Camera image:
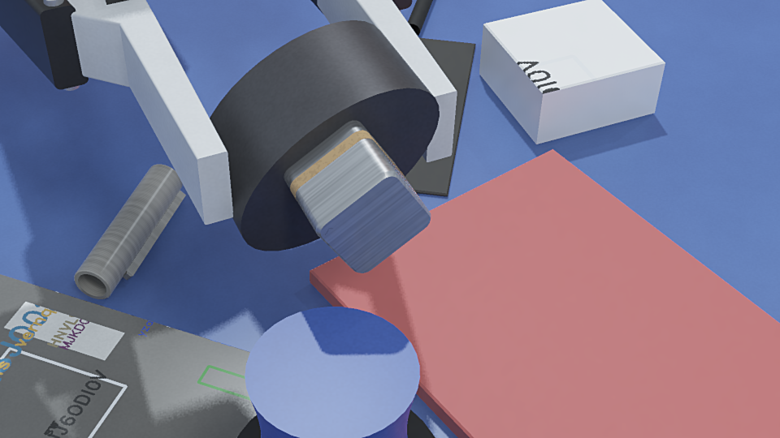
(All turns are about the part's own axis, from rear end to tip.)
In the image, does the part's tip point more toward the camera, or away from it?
Toward
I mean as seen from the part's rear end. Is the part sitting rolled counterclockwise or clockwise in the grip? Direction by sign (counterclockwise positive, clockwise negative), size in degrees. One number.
-30.6
